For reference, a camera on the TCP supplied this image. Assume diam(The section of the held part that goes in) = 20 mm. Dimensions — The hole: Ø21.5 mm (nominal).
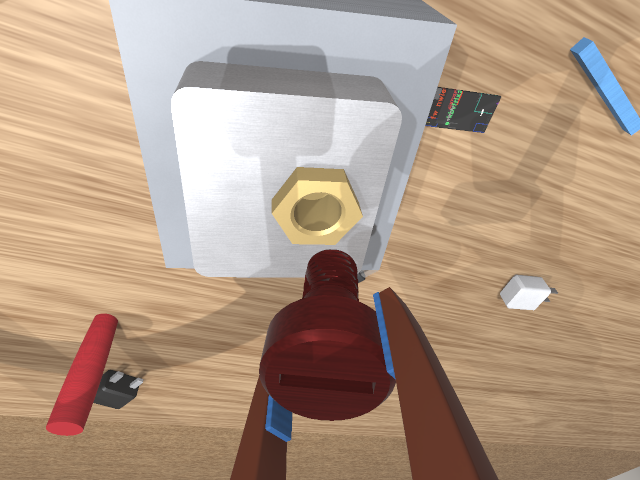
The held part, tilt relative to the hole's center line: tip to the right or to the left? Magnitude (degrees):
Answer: 7 deg right
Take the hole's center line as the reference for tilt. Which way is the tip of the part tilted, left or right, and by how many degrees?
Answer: Right, 7 degrees
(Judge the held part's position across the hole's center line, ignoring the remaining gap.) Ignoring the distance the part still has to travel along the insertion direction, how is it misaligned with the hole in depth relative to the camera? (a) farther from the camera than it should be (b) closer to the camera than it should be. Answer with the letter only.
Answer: a
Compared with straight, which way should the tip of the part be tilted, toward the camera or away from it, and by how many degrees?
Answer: Toward the camera, 11°
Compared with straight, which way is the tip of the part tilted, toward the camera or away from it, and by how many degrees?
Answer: Away from the camera, 11°
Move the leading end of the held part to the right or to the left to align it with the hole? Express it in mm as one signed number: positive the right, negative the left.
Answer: -2.0
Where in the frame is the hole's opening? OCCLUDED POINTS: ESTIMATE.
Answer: (318, 215)
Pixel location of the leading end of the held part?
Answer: (331, 268)
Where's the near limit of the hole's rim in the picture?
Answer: (314, 195)
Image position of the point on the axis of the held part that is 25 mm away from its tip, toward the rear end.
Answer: (329, 314)
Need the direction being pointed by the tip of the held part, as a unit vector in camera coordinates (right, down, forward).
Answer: [0.05, -0.54, 0.84]
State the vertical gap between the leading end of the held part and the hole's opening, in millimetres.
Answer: 31.3
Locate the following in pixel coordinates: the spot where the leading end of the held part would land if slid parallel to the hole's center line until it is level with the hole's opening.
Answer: (323, 218)
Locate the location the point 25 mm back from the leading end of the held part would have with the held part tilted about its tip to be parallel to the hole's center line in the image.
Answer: (340, 322)
